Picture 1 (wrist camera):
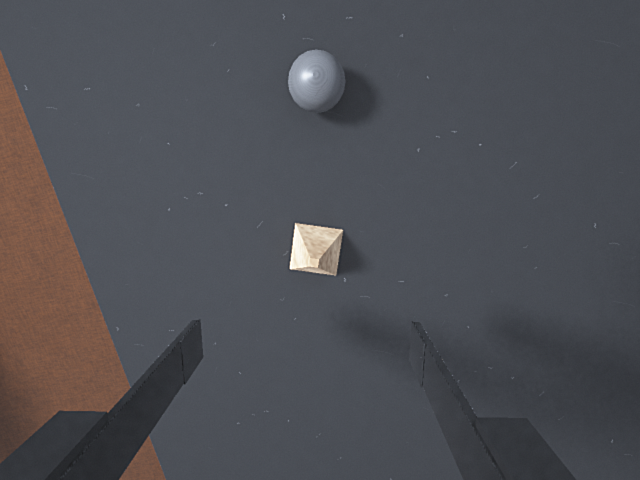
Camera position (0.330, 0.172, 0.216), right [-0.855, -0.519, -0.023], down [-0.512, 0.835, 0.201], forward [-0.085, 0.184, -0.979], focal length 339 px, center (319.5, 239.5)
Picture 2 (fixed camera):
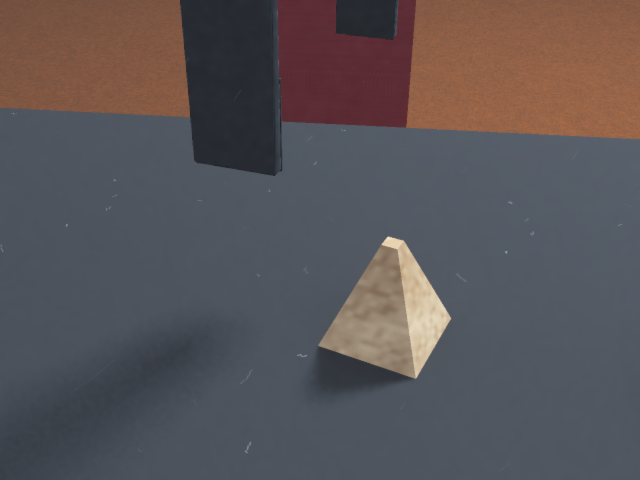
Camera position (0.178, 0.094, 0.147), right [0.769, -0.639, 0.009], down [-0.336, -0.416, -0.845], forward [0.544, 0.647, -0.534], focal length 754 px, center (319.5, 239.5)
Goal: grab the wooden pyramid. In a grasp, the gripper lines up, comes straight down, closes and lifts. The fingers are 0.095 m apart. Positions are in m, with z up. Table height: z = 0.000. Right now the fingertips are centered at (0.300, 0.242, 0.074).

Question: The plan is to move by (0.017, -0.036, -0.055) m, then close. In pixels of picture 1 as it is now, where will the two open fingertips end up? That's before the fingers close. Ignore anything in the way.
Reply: (237, 231) and (398, 232)

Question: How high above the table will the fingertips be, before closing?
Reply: 0.019 m

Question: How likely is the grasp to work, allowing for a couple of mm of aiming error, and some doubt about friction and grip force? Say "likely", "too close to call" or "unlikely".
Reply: too close to call
